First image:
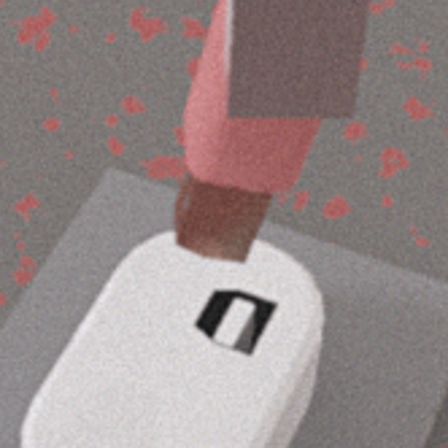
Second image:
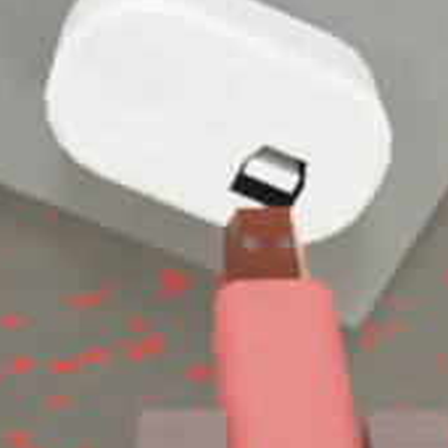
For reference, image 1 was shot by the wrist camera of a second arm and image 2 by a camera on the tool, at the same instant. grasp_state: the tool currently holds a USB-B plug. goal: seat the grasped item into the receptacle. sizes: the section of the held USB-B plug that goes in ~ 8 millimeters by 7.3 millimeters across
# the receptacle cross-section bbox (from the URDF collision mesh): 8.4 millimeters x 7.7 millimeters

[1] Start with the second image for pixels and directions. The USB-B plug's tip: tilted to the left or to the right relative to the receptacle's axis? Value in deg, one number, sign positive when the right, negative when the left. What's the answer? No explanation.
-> -1

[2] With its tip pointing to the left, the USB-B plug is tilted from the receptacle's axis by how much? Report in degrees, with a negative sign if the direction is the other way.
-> +1

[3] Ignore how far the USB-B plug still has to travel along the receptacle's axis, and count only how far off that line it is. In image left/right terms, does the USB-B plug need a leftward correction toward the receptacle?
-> No

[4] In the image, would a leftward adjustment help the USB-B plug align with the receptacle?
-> No

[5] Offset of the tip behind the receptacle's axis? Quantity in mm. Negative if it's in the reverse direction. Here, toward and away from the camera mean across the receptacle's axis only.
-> -3.7

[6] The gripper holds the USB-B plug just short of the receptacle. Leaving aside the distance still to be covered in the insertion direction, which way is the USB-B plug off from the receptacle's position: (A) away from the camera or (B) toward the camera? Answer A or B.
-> B

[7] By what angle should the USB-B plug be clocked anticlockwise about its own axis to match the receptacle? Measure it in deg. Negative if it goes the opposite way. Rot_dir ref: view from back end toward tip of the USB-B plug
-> -25

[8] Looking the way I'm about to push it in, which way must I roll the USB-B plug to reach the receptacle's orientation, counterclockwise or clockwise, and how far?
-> Clockwise, 25°.

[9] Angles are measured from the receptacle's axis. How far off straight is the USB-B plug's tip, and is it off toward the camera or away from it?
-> 13°, toward the camera

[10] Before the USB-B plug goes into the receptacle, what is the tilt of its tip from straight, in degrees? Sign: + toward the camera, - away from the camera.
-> +13°
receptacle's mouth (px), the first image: (234, 318)
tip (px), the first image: (208, 232)
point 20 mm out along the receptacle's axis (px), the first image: (242, 198)
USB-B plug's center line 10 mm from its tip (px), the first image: (233, 163)
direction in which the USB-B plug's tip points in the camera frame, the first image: [-0.18, 0.64, 0.74]
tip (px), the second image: (261, 230)
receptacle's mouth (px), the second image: (272, 178)
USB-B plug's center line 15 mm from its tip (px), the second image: (275, 339)
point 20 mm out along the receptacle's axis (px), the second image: (284, 270)
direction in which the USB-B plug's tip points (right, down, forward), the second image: [-0.04, -0.56, 0.83]
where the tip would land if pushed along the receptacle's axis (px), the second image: (253, 153)
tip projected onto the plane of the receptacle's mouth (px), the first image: (204, 335)
